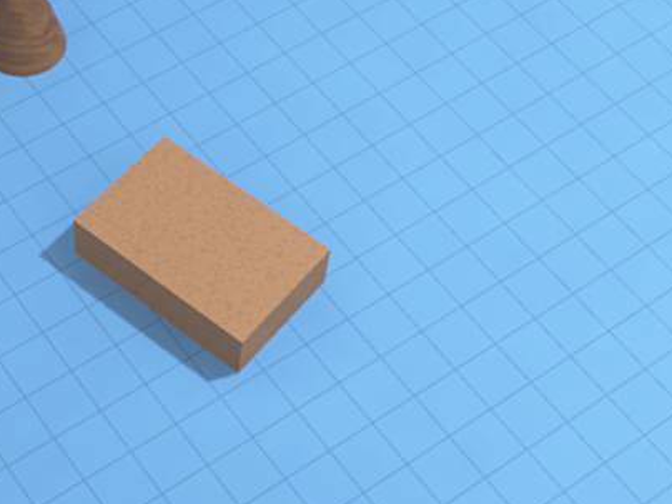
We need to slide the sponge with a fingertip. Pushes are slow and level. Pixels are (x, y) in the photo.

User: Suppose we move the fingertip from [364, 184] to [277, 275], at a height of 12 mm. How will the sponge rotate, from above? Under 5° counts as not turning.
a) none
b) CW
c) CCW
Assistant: b
